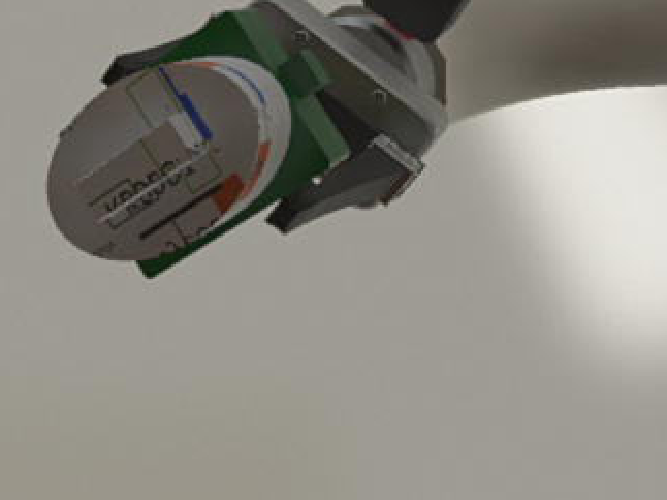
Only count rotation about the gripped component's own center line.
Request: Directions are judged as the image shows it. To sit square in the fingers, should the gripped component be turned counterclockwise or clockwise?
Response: Counterclockwise
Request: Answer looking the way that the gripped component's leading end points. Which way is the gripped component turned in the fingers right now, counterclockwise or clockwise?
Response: Counterclockwise
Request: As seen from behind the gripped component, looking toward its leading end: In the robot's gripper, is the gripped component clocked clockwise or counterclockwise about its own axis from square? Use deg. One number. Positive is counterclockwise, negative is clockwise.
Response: +18
